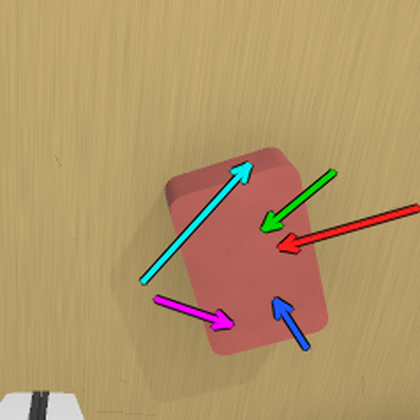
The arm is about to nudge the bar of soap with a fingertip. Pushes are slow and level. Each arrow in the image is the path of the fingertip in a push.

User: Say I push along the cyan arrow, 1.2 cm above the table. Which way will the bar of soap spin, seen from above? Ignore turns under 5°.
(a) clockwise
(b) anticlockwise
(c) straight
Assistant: a
